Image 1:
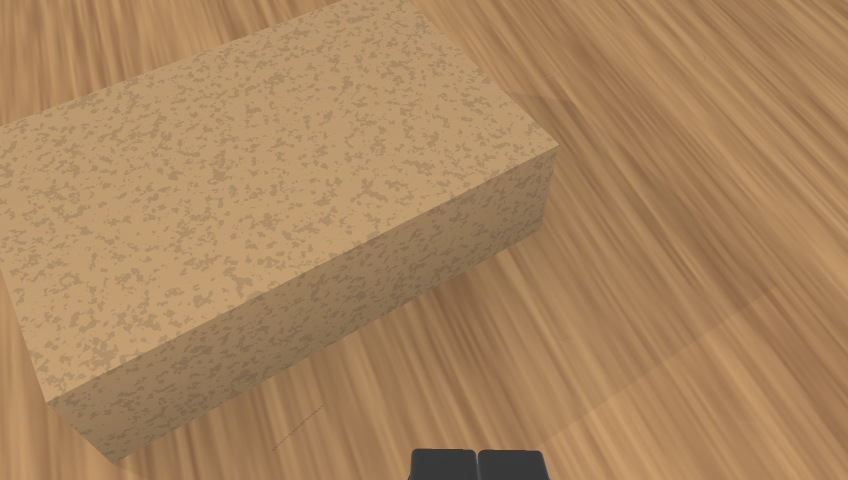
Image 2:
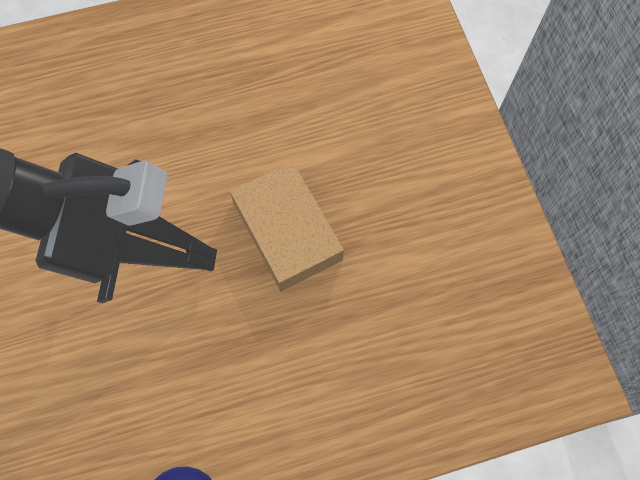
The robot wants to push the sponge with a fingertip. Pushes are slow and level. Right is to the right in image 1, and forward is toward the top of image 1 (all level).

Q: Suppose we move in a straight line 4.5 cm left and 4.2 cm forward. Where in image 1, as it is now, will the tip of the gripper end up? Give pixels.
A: (242, 262)

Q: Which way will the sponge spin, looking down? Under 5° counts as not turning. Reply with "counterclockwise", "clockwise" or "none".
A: clockwise

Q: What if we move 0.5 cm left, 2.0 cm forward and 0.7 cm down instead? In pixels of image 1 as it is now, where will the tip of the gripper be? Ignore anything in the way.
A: (443, 374)

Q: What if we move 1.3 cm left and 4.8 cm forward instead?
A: (402, 238)
